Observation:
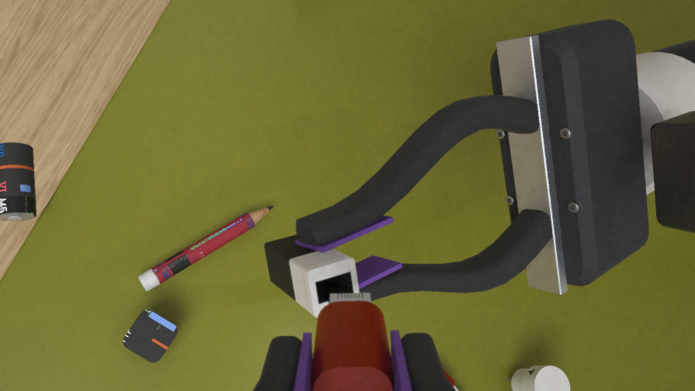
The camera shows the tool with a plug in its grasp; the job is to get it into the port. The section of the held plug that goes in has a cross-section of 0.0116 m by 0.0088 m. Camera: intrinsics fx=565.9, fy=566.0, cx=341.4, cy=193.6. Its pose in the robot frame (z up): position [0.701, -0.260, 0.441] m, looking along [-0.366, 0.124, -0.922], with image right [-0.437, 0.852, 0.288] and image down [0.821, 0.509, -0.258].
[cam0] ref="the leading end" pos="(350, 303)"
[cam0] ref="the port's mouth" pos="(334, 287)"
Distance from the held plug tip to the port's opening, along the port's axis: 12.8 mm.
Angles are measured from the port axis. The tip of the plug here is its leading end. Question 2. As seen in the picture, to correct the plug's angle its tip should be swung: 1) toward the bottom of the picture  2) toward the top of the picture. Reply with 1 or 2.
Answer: 1

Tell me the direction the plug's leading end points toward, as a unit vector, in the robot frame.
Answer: [-0.52, 0.03, -0.85]

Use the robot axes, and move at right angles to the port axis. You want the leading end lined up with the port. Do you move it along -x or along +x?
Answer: -x

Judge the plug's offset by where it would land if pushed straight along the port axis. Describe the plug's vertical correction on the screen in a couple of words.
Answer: Move it up

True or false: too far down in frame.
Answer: True

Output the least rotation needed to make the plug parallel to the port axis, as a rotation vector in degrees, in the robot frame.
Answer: [-18, -16, 10]

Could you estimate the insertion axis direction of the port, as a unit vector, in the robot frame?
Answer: [-0.24, -0.32, -0.92]

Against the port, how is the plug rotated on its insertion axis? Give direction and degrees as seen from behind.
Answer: Clockwise 7°

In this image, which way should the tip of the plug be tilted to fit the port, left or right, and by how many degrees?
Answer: Left, 26 degrees

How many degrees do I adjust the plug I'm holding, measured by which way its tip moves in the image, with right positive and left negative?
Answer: -26°

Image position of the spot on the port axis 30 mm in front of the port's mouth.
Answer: (382, 318)

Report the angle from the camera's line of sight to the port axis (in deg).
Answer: 30 deg

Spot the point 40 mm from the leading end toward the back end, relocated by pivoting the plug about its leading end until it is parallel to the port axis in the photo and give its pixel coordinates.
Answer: (428, 355)

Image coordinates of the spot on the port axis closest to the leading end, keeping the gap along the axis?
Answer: (353, 299)

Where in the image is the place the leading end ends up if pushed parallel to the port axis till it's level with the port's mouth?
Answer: (332, 291)
